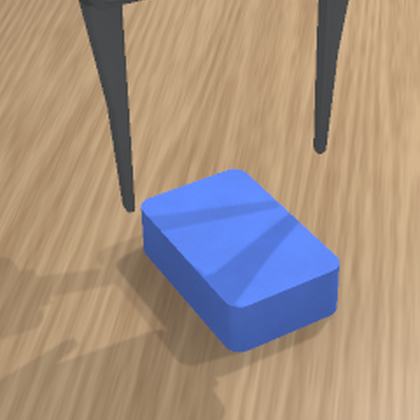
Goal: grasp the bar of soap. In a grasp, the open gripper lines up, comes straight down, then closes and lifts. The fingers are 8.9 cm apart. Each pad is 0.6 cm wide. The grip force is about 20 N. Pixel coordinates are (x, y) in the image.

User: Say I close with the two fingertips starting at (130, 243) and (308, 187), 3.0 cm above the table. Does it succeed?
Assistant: No
